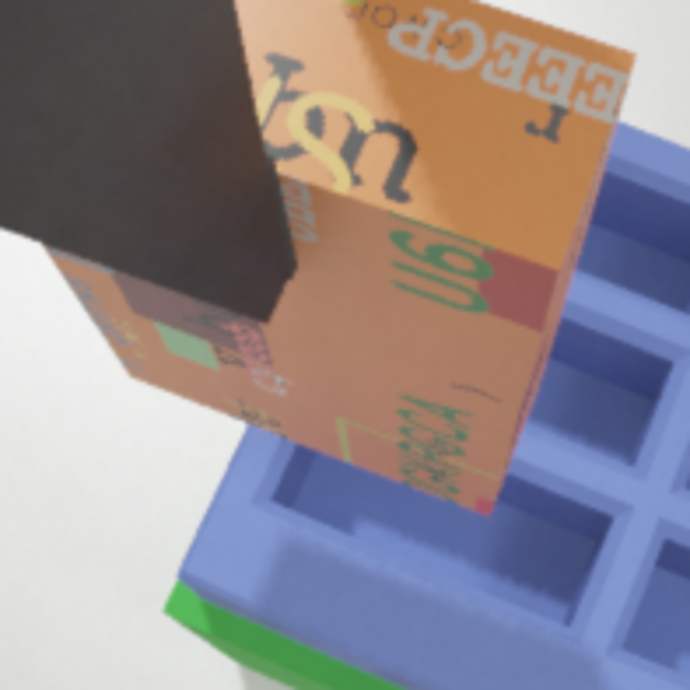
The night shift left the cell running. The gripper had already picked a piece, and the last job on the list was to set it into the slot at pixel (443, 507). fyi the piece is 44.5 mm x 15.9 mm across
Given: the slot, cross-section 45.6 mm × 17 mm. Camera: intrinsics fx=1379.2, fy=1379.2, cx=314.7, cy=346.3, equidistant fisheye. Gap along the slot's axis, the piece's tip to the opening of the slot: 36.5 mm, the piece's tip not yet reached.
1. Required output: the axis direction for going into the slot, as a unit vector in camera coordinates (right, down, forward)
[0.07, 0.31, 0.95]

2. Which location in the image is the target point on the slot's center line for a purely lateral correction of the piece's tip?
x=450, y=443

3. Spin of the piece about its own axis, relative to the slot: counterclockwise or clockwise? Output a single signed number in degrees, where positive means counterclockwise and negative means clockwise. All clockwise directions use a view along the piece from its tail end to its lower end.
2

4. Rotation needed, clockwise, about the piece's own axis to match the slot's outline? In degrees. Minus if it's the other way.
2

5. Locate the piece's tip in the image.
x=332, y=383

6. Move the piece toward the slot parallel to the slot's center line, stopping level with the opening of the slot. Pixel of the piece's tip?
x=346, y=457

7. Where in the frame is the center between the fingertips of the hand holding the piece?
x=312, y=161

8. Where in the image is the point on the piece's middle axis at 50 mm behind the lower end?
x=297, y=208

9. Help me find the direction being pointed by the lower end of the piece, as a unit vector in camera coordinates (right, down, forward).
[0.07, 0.31, 0.95]

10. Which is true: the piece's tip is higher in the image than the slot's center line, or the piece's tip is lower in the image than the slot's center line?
Higher

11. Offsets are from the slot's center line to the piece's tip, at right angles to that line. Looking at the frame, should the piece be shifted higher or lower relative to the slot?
Lower

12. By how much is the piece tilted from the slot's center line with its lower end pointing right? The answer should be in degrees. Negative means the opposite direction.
0

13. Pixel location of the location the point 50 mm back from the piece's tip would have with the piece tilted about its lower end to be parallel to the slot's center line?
x=297, y=208

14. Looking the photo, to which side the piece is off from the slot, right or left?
Left

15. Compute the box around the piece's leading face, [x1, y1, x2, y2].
[130, 259, 538, 516]

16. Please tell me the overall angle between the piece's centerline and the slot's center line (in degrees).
0 degrees
